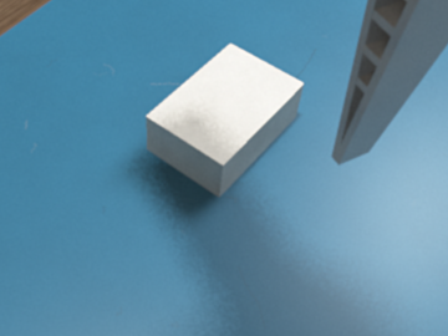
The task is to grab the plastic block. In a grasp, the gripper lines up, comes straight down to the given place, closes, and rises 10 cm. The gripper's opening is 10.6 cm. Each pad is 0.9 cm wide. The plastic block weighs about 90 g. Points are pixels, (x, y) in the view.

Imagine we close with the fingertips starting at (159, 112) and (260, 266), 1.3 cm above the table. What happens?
It slips out as the fingers close.
